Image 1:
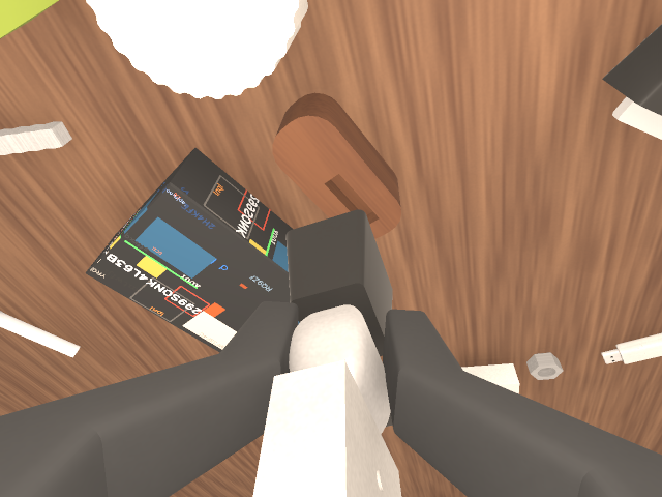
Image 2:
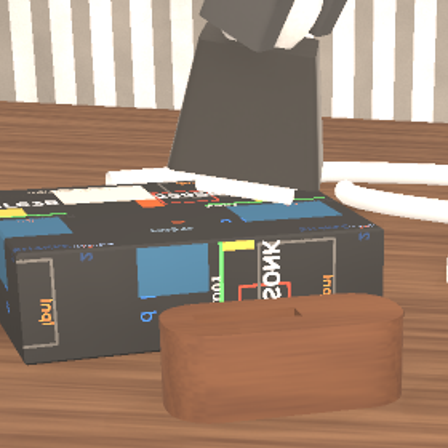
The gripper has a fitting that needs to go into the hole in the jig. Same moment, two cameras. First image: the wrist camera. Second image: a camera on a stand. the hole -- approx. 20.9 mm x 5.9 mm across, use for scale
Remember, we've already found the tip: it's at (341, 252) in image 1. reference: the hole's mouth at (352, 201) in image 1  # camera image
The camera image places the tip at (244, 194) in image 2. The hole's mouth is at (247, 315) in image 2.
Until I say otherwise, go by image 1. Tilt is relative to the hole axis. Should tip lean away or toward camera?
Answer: toward
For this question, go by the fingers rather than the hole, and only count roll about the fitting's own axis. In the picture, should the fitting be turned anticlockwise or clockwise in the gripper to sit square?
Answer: clockwise
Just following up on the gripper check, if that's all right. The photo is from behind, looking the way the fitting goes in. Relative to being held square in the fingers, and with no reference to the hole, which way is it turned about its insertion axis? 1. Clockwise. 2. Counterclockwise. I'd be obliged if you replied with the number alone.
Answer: 2
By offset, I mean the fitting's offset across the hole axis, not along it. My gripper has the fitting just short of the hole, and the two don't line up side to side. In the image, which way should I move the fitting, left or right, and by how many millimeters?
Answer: Right, 2 mm
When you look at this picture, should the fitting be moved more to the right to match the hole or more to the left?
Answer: right
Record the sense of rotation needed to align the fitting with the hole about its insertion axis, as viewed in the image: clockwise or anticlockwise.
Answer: anticlockwise
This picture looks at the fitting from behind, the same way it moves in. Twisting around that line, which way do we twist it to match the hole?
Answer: Counterclockwise.
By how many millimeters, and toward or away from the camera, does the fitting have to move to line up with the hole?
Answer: 1 mm toward the camera.
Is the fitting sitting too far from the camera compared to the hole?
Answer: Yes
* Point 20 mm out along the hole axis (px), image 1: (350, 242)
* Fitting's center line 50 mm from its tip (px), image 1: (342, 416)
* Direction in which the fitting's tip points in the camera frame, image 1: [0.03, -0.52, 0.85]
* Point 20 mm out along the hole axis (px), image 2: (245, 214)
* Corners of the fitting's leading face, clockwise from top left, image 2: (199, 185), (291, 198), (290, 204), (197, 190)
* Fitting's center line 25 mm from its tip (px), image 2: (258, 63)
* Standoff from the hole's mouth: 2.3 cm
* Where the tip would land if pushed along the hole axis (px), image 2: (246, 311)
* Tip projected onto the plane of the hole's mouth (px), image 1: (345, 204)
